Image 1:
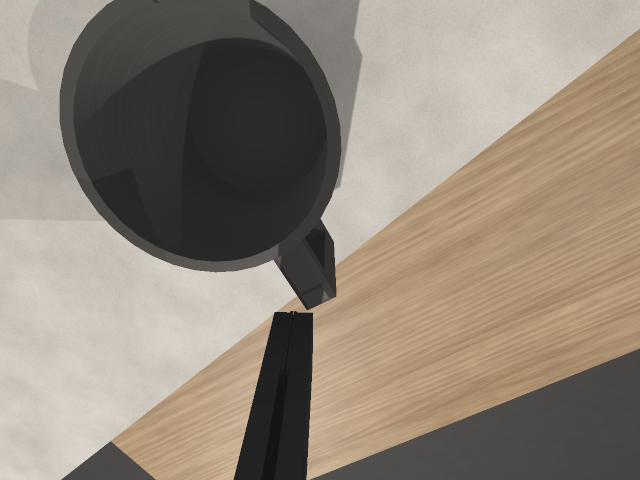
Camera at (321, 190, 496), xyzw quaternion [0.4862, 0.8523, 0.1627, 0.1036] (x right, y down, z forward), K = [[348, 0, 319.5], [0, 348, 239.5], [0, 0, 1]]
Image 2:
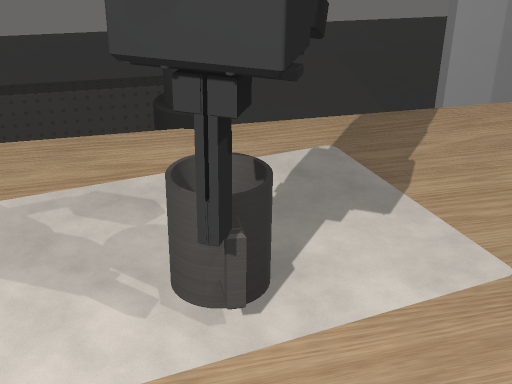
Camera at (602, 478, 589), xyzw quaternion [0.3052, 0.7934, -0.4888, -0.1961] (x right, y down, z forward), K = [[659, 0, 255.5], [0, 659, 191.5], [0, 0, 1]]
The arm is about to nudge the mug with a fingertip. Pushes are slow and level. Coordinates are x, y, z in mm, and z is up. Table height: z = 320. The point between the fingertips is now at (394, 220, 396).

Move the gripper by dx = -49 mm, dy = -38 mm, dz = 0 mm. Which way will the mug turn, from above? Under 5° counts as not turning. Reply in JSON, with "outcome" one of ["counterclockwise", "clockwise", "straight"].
{"outcome": "counterclockwise"}

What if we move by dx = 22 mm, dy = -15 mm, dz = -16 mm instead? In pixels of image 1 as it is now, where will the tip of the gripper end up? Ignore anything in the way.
(239, 333)

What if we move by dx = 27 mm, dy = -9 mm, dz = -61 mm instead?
(264, 292)

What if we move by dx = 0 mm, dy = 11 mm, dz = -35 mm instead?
(323, 298)

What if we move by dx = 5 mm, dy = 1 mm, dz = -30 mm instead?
(297, 302)

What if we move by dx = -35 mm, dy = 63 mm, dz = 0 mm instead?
(500, 344)

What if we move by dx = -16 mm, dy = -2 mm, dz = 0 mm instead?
(312, 301)

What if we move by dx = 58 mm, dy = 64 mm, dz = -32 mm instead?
(353, 426)

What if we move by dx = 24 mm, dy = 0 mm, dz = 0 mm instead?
(263, 382)
